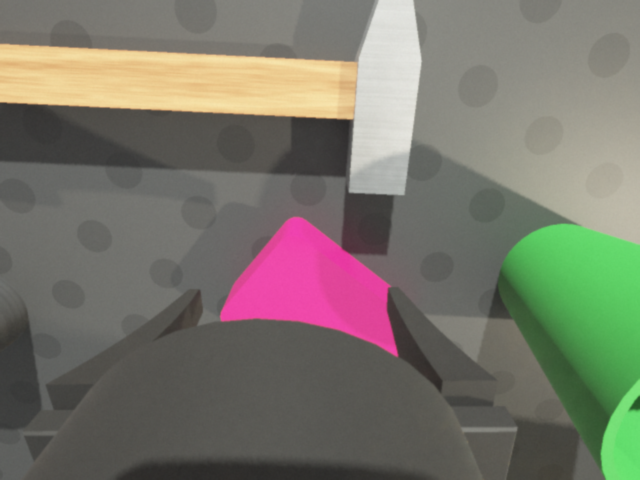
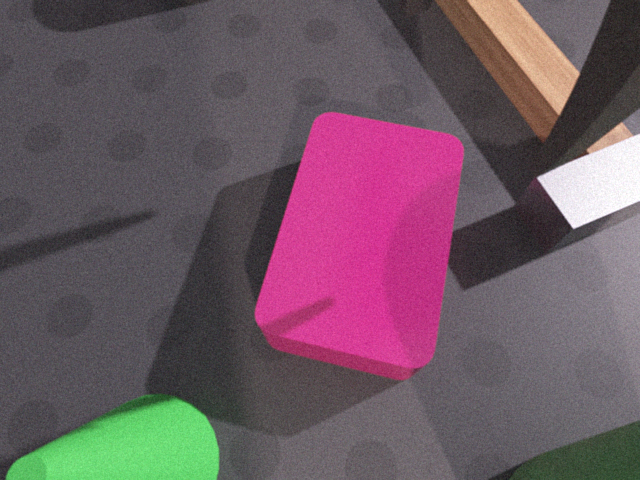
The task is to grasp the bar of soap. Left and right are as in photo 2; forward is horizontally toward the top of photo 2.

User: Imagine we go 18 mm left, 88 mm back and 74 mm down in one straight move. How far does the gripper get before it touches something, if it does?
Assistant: About 63 mm
